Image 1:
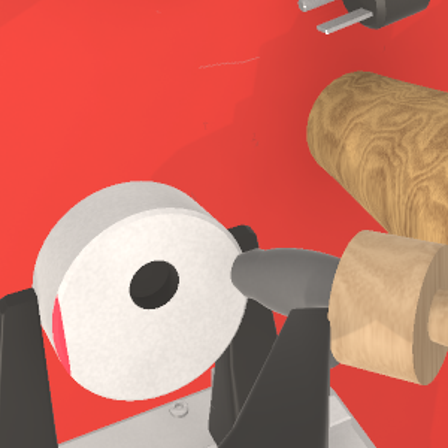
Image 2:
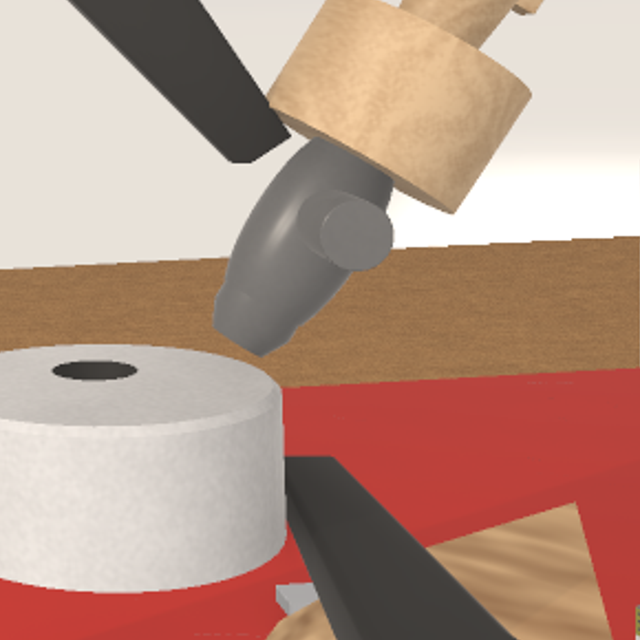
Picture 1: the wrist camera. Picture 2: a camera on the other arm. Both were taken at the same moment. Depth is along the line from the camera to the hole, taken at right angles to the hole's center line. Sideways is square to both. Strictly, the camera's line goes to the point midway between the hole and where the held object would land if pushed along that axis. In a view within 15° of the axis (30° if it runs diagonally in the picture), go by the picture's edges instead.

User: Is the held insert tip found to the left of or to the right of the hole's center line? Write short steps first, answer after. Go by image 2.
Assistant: Tip at (237,341), hole at (94,370)
Gap along the axis ≈ 3.0 mm
Pushed straight in, it lands at (237,367)
Its miss has a component of 143.6 px right
Scale that way ≈ 9.08 px/mm
Offset = 143.6 / 9.08 = 15.8 mm
So: right
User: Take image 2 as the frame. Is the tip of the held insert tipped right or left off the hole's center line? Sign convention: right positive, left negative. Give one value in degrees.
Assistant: -33
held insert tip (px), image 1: (239,270)
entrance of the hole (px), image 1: (154,285)
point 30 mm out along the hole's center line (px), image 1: (221,366)
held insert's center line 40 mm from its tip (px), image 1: (443,315)
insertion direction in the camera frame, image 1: [-0.46, -0.23, 0.86]
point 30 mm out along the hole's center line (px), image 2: (84,107)
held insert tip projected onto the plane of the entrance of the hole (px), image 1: (232,263)
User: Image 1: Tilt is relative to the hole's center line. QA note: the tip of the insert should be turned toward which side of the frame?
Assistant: Right
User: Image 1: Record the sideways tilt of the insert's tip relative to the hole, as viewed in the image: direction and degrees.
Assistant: Left, 28°
